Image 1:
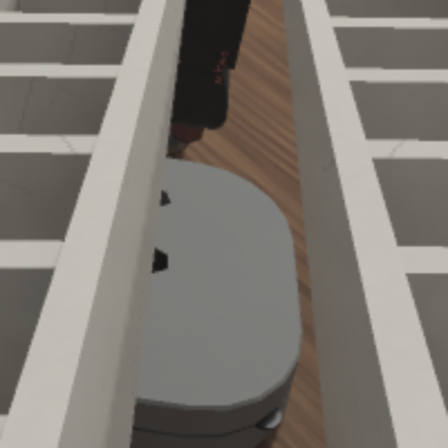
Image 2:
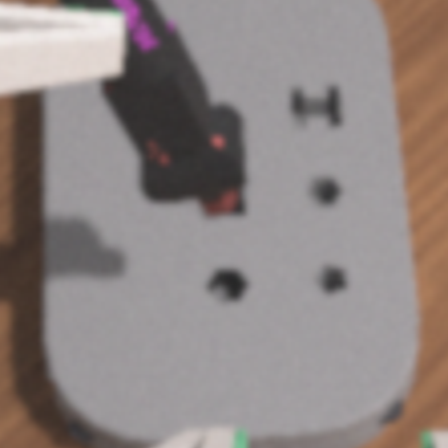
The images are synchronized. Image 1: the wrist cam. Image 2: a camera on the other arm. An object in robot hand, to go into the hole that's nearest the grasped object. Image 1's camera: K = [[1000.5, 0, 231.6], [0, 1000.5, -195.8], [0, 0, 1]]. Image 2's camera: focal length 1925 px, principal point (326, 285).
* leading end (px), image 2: (220, 204)
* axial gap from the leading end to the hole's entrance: 24.3 mm
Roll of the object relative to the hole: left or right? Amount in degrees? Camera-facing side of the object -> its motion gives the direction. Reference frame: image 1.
0°
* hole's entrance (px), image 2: (227, 285)
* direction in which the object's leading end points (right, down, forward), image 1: [-0.17, 0.84, 0.51]
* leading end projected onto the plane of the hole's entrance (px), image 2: (225, 293)
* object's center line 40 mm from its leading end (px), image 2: (120, 27)
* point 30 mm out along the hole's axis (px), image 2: (220, 172)
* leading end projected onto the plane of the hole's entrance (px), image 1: (158, 262)
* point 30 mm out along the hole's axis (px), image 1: (184, 98)
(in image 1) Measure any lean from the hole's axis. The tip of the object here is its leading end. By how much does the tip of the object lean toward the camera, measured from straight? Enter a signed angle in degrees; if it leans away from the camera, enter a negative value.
-15°
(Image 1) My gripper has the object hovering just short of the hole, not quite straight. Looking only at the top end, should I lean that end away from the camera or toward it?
Away from the camera.
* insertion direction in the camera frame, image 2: [-0.02, 0.49, 0.87]
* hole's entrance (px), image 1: (150, 259)
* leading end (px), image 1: (186, 132)
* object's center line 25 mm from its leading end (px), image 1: (212, 13)
